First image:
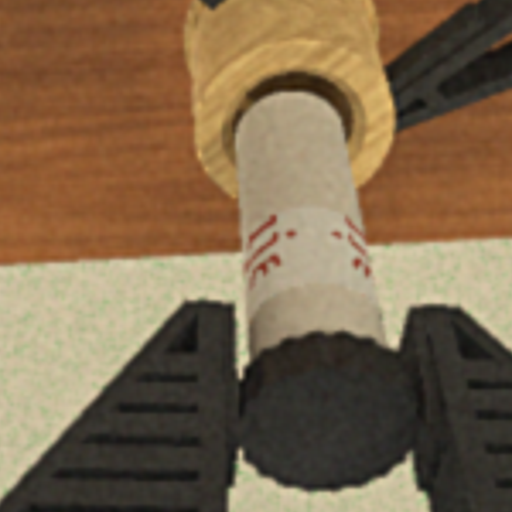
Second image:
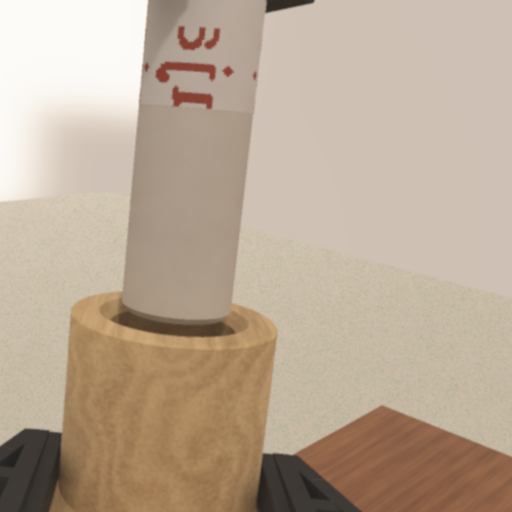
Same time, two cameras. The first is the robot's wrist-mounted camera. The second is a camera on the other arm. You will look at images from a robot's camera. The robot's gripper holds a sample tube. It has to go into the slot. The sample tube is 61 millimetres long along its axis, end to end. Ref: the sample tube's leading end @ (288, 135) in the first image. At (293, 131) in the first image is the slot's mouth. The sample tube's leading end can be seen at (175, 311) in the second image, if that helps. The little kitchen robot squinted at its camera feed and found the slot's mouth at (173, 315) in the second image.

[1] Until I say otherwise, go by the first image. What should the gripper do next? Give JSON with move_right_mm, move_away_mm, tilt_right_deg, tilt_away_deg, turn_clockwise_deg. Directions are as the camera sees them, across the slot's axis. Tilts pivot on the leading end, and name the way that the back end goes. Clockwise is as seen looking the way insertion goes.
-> {"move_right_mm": 0.8, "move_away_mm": -0.2, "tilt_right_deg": 0, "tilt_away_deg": 0, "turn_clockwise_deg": 0}
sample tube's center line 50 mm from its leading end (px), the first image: (318, 360)
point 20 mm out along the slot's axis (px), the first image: (305, 207)
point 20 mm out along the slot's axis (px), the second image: (186, 182)
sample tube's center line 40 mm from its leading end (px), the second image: (202, 39)
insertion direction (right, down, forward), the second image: [-0.08, 0.98, 0.19]
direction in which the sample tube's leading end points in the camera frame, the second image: [-0.08, 0.98, 0.18]
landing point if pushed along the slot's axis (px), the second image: (175, 313)
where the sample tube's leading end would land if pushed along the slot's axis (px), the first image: (288, 133)
